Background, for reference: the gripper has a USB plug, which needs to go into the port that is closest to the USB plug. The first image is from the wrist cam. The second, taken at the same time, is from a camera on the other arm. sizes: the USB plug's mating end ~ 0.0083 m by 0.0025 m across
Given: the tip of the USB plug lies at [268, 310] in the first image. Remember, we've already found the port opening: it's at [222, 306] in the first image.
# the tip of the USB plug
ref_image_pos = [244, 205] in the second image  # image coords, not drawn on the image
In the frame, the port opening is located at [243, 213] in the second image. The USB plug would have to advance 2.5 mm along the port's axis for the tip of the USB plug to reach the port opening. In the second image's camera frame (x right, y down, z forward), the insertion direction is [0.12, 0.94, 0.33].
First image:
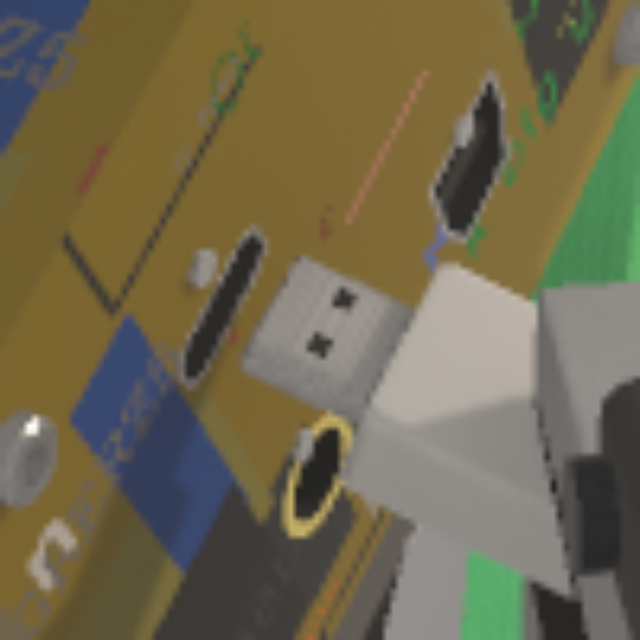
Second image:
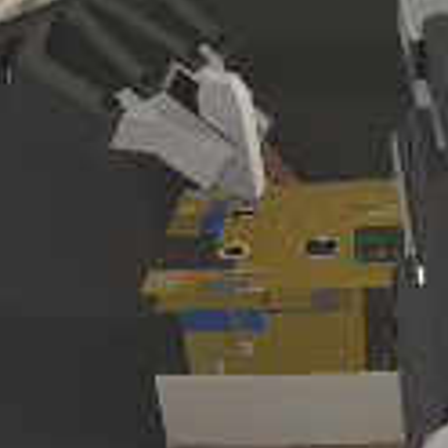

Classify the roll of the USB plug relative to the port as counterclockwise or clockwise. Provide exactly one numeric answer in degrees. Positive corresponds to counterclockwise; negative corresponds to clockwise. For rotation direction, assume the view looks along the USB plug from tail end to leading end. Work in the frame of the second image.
-23

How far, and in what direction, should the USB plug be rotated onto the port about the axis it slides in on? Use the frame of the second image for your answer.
23 degrees counterclockwise

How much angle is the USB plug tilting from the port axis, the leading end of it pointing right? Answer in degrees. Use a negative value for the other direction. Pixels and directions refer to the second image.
3

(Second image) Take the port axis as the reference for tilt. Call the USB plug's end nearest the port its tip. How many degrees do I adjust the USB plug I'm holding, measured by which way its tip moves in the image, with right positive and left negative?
-3°

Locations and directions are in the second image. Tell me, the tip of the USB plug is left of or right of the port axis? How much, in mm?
0.6 mm right

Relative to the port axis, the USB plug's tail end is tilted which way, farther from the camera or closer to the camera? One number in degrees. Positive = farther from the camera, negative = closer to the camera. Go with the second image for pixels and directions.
-20

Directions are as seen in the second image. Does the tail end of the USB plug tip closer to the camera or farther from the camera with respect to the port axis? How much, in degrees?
20° closer
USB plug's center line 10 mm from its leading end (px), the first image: [441, 394]
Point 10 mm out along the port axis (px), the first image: [390, 364]
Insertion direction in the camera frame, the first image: [-0.82, -0.34, 0.47]
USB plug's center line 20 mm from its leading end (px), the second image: [234, 153]
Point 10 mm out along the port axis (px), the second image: [239, 181]
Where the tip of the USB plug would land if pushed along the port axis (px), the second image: [245, 213]
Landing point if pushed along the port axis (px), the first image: [227, 296]

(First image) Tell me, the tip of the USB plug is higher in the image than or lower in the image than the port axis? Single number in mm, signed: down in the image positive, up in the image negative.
-0.6

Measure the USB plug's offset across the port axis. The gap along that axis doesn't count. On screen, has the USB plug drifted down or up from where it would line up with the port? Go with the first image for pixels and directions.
Up
